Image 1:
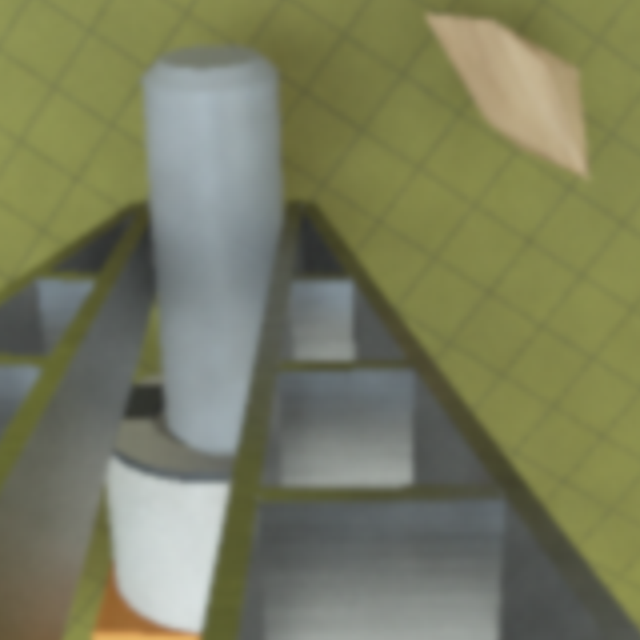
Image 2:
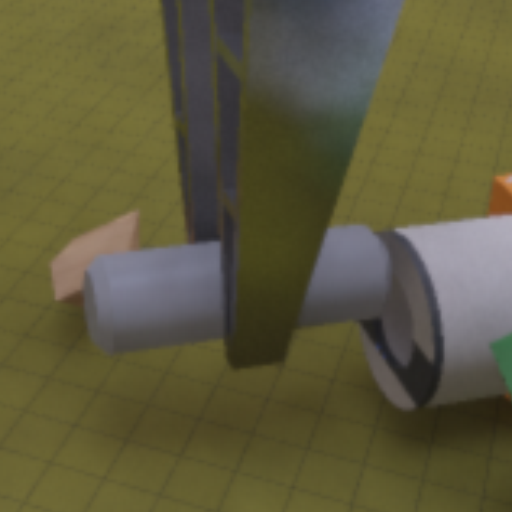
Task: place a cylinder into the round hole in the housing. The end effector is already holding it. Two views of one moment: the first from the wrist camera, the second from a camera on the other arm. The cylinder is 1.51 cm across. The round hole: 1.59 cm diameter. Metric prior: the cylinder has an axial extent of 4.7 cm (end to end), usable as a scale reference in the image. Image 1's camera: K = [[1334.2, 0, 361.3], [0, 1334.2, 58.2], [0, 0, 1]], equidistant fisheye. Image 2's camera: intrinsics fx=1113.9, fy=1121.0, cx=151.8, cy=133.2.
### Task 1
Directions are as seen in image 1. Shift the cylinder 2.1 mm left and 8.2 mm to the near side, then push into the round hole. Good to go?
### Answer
Not yet. That move goes the wrong way. Shift the cylinder 2.1 mm left and 8.2 mm to the far side. Then guide it straight in.
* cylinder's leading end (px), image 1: (229, 431)
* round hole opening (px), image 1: (211, 415)
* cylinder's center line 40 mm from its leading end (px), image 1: (212, 120)
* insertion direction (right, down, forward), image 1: [0.01, 0.97, 0.23]
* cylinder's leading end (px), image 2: (377, 269)
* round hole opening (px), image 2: (391, 319)
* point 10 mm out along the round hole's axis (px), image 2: (334, 327)
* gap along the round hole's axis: 2.1 mm
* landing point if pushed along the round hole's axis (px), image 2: (388, 268)
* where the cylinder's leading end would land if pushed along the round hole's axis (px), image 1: (230, 445)
